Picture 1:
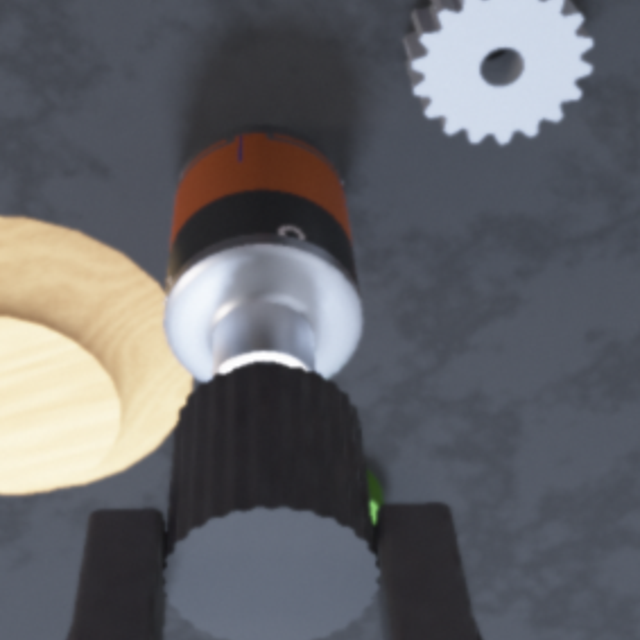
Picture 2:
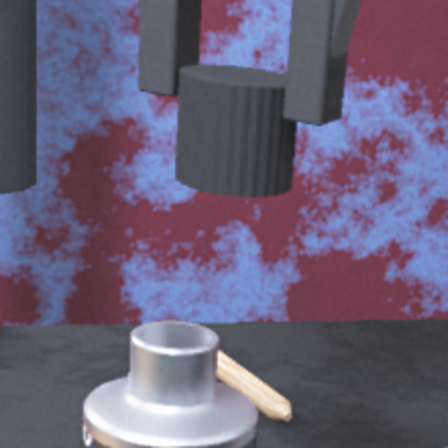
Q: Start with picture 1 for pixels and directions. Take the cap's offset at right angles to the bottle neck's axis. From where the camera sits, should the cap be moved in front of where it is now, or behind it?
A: behind
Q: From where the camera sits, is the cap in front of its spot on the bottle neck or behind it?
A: in front
